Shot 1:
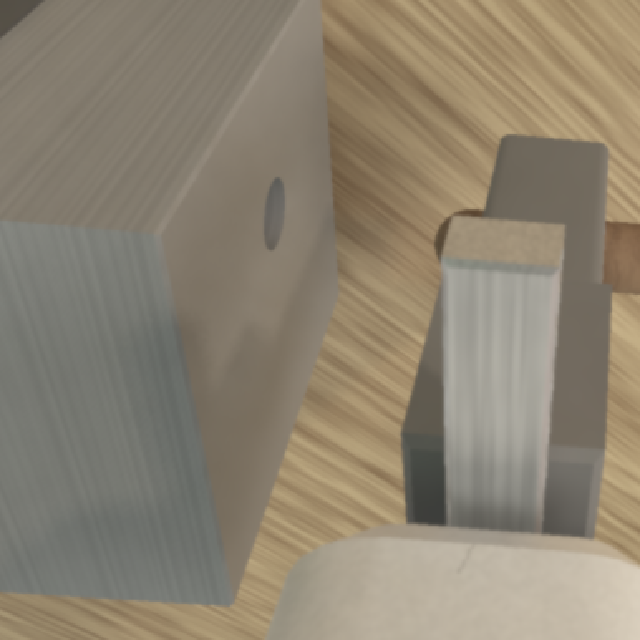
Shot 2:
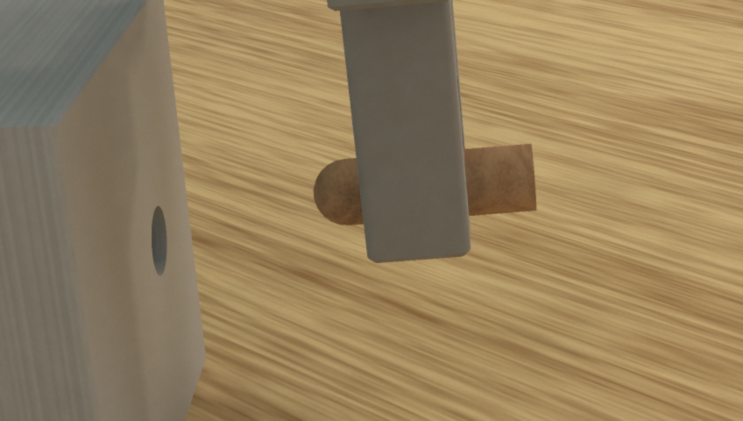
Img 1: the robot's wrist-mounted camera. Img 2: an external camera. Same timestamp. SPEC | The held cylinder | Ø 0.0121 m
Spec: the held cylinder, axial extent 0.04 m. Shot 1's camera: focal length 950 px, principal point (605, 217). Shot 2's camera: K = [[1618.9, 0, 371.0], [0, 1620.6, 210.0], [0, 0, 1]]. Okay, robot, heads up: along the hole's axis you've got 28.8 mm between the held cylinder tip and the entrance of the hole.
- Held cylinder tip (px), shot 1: (435, 241)
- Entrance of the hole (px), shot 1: (274, 214)
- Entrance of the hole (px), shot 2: (159, 240)
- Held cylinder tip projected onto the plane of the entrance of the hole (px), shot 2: (157, 200)
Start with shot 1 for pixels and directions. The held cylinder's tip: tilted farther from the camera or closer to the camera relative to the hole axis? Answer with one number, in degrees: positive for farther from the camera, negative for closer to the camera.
3
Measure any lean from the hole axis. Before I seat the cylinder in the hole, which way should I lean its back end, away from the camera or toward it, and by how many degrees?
Away from the camera, by 3 degrees.
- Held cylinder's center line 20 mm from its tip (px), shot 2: (424, 185)
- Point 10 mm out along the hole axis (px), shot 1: (333, 219)
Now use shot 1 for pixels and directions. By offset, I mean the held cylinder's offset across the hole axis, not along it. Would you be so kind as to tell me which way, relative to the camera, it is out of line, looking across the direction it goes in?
Toward the camera
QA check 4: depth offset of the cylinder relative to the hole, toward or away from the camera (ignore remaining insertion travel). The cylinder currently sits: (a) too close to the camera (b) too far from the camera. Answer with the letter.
a
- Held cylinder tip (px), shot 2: (314, 194)
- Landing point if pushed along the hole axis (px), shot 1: (261, 225)
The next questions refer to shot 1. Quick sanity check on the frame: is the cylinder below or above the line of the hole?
Below
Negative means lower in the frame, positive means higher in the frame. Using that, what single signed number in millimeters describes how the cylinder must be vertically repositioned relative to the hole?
+2 mm
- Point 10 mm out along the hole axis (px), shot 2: (213, 239)
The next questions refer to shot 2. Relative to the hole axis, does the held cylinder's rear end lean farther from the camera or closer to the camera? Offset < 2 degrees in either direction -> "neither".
neither
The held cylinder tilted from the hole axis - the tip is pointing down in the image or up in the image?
Down
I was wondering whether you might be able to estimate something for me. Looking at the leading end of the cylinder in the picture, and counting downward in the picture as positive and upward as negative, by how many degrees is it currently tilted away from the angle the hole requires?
+3°
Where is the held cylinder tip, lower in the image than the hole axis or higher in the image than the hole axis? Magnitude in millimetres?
7 mm higher
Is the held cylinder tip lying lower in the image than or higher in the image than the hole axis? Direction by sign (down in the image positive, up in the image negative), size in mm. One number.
-7
